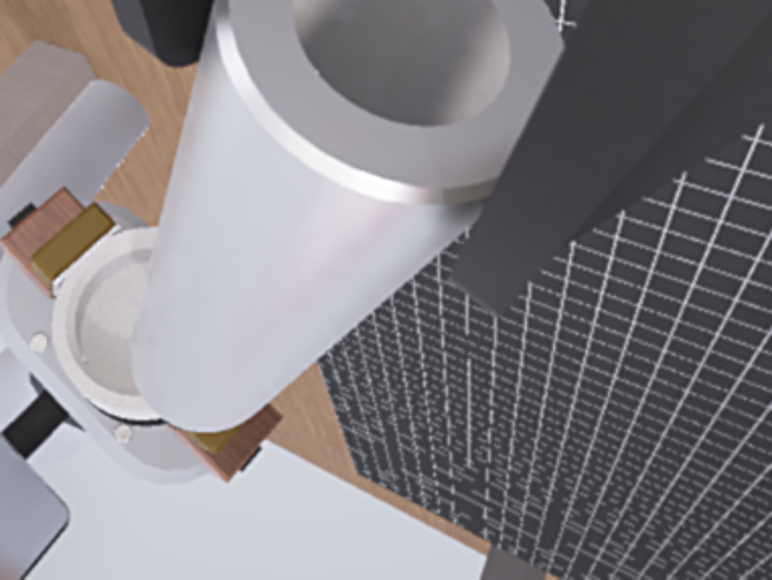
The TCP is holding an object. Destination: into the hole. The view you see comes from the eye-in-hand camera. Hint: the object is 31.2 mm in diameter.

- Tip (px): (207, 349)
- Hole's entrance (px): (146, 313)
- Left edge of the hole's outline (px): (74, 311)
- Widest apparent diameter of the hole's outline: 148 px
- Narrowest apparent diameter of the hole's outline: 137 px
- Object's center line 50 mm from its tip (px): (254, 271)
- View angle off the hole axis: 16 degrees
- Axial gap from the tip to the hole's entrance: 12.4 mm
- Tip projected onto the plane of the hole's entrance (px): (208, 362)
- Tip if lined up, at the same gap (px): (140, 297)

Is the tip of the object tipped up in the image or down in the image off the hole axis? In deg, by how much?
0 degrees

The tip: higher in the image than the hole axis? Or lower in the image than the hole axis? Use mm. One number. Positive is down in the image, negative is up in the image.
10.3

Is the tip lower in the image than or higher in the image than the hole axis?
Lower

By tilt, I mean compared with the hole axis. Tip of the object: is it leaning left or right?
Left.
